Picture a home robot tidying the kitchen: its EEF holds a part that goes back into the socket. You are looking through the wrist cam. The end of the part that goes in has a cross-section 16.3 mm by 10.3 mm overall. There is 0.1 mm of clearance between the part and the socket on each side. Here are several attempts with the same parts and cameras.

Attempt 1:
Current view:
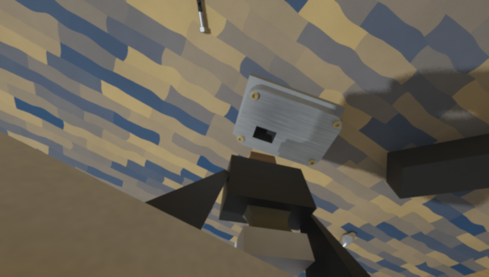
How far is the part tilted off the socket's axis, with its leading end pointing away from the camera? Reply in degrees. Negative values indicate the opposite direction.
-2
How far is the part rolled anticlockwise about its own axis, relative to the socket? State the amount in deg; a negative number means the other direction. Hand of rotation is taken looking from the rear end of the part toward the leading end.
1
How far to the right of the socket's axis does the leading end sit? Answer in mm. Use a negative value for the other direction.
-1.0
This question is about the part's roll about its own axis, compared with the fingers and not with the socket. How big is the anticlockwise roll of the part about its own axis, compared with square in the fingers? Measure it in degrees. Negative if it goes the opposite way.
8
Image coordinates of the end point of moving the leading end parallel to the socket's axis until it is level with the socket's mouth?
(262, 139)
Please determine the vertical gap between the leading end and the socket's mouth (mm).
26.0

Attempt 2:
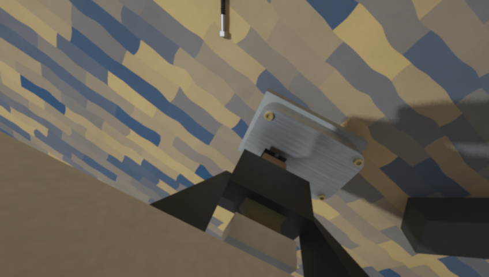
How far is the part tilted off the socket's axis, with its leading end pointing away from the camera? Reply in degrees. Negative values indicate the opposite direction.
0
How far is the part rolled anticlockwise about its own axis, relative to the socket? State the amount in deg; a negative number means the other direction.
0
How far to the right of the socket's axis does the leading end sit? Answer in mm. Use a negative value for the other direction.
-0.1
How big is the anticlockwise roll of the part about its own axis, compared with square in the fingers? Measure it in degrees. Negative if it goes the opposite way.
0
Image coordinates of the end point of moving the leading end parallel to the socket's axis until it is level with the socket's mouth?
(272, 159)
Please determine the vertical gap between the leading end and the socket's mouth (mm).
5.0
